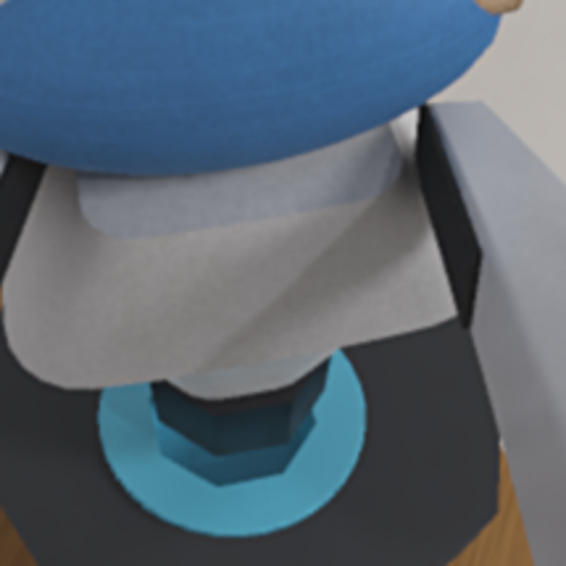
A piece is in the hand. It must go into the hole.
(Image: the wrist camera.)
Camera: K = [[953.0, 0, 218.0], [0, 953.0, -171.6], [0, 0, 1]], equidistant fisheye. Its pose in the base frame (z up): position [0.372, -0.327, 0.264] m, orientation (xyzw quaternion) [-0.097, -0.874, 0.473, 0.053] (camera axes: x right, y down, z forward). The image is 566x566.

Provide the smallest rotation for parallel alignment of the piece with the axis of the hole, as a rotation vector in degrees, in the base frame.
[2, -1, 0]
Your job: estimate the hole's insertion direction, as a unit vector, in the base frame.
[0.00, 0.00, -1.00]
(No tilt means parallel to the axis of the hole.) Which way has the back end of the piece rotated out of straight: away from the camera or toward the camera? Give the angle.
Toward the camera, 2°
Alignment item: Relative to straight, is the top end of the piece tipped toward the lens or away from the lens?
The top end is tipped 2° toward the lens.
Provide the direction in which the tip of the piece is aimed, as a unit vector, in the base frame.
[-0.03, -0.03, -1.00]
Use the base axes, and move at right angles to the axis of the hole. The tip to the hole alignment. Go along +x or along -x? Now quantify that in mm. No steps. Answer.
+x, 0.2 mm
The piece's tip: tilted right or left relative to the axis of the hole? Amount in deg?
right, 1°
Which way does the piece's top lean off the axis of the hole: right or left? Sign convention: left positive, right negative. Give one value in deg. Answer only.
1
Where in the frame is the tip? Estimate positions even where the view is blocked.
(235,379)
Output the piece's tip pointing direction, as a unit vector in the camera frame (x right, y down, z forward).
[0.02, 0.82, 0.57]
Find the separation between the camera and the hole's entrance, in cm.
18.3 cm
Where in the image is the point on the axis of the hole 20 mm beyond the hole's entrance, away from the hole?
(233,369)
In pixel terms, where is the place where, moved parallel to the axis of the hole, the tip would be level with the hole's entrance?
(233,413)
